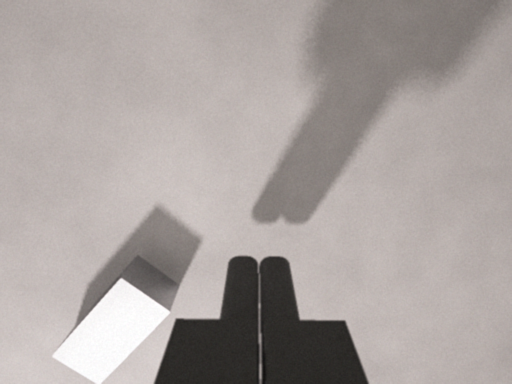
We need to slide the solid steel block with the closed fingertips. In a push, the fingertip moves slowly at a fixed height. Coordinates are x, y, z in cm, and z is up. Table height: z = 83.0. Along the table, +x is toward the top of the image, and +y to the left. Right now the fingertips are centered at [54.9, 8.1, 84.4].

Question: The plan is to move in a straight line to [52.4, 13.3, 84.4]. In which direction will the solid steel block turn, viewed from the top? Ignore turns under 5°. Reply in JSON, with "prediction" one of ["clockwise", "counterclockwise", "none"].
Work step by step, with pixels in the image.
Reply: The push goes from [258, 265] to [139, 315].
In the image, it goes mostly left.
The center of mass is at [118, 319]. Projected to the push's height, it's at [114, 325].
The push's line passes through the center of mass.
Pushing left, through the center of mass, slides it with almost no turn.
Answer: {"prediction": "none"}
